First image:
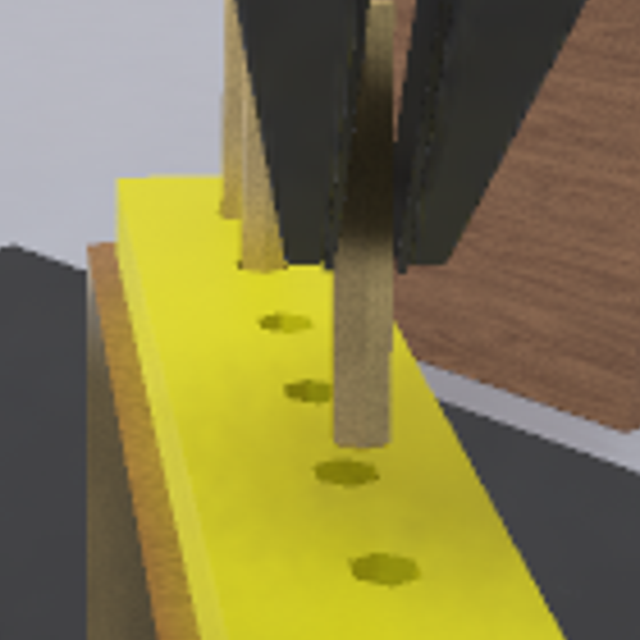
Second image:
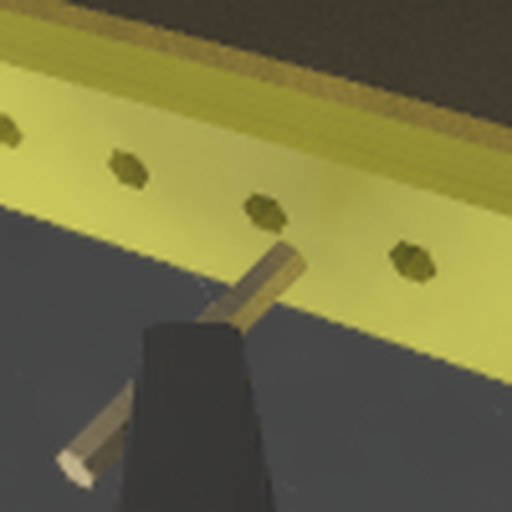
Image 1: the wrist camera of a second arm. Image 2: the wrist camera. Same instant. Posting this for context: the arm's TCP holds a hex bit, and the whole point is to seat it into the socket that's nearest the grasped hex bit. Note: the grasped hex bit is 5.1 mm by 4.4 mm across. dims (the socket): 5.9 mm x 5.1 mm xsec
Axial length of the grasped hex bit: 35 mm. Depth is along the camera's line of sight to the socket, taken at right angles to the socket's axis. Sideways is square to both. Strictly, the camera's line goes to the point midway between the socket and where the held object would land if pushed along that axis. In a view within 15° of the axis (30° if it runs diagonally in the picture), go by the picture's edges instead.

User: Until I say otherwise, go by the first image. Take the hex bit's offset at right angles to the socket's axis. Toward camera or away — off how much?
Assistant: 6 mm toward the camera.
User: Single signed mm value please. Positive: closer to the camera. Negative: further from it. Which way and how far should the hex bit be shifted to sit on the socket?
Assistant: -6
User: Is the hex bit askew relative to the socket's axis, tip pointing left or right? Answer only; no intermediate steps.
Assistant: Right
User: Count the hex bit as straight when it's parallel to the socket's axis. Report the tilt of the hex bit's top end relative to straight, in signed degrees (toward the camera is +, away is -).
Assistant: -8°
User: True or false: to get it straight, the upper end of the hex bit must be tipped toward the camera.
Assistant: True
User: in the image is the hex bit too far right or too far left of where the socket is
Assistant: too far right
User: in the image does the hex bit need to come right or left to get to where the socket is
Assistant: left
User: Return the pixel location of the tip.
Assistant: [361, 443]
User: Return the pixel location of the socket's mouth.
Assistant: [346, 472]
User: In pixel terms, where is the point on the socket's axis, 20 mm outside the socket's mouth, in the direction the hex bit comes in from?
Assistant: [356, 243]
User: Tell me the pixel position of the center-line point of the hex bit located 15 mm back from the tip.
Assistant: [361, 257]
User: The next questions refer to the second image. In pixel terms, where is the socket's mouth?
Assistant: [265, 213]
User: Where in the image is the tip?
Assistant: [290, 258]
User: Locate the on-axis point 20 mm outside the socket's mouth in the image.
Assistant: [172, 330]
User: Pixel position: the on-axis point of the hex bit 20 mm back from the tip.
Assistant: [173, 373]
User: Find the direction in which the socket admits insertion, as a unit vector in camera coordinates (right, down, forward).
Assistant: [0.50, -0.65, 0.58]
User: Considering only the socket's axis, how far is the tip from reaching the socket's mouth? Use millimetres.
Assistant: 5 mm
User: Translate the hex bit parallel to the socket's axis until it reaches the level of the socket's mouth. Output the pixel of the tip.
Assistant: [312, 229]
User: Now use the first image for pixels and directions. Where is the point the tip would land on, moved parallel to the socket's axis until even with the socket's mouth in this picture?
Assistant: [358, 502]
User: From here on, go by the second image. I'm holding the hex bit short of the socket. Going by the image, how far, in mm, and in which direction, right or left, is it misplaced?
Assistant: 5 mm, right
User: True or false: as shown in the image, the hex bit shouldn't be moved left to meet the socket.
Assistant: False
